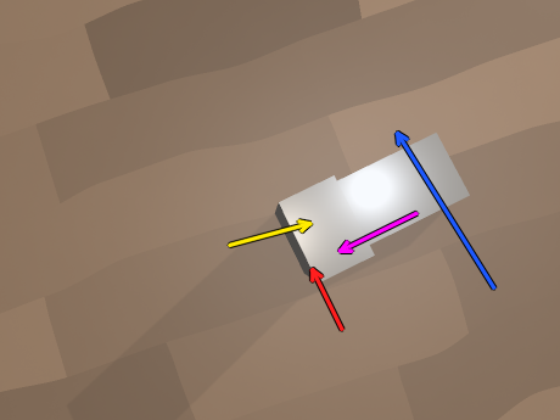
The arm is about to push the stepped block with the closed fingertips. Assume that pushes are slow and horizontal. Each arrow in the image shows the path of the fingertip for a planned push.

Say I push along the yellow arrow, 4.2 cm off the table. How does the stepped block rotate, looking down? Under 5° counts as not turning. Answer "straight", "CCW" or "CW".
straight
